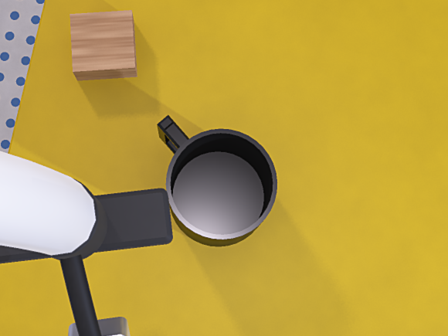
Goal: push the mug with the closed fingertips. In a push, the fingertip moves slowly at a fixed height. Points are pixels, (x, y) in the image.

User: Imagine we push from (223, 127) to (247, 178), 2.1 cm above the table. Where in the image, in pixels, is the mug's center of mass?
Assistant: (214, 186)

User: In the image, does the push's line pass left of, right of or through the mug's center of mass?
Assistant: Right of it

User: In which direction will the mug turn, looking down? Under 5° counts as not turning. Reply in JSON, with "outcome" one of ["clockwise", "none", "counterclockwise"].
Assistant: {"outcome": "clockwise"}
